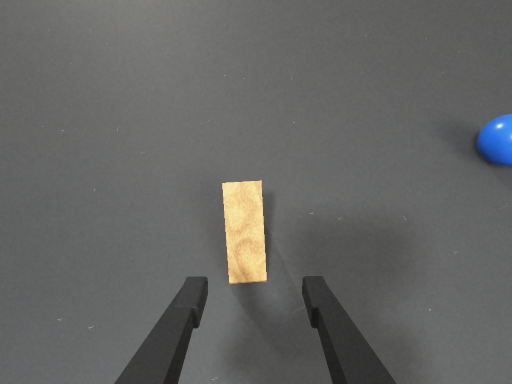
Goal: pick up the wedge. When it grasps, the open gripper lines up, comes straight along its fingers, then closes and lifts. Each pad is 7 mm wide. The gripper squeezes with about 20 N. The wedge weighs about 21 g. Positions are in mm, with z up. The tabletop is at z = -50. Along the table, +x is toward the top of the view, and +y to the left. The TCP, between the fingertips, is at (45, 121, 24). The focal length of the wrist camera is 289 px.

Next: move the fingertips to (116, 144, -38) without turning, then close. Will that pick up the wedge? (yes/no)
no

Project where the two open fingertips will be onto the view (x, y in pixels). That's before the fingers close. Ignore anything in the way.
(196, 210) and (252, 210)

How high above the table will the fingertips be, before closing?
12 mm

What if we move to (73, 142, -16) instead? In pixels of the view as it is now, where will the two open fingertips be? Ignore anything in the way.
(186, 255) and (255, 255)

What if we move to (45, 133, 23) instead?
(181, 286) and (275, 285)

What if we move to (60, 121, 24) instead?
(210, 253) and (299, 252)

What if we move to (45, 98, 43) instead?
(260, 273) and (368, 273)

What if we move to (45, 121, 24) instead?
(208, 285) and (302, 284)

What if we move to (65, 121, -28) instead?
(222, 274) and (288, 274)

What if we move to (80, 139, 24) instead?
(178, 216) and (260, 215)

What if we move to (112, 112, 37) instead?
(233, 151) and (312, 151)
